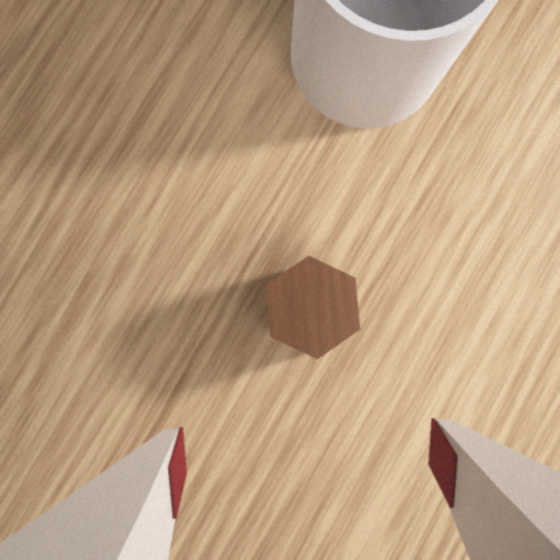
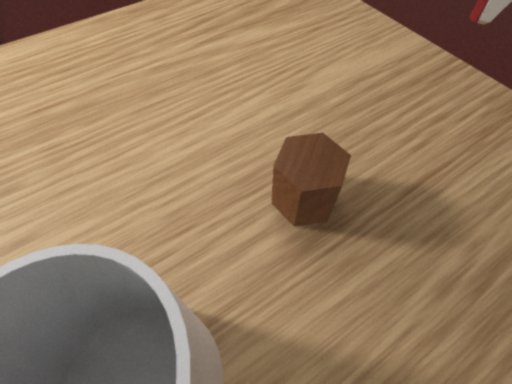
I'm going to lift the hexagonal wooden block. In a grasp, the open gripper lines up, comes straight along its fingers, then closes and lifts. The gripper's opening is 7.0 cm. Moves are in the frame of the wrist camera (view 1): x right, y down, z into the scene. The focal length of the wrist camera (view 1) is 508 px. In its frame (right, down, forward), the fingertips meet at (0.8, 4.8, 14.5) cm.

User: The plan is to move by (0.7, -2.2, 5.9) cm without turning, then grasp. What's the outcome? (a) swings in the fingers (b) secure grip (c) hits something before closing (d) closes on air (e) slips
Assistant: d

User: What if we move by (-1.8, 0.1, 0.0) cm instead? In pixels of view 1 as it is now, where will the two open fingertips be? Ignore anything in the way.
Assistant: (123, 452) and (367, 443)

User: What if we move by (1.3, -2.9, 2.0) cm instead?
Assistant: (236, 339) and (450, 333)

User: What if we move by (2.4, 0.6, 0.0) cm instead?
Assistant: (269, 470) and (512, 461)

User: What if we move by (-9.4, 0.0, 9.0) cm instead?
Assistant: (19, 384) and (171, 379)

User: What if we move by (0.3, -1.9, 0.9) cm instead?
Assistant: (202, 379) and (431, 371)

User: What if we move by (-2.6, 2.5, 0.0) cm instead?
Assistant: (95, 537) and (340, 527)

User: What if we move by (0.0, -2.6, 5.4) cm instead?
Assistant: (210, 337) and (389, 332)

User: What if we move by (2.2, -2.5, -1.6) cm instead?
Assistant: (260, 372) and (533, 363)
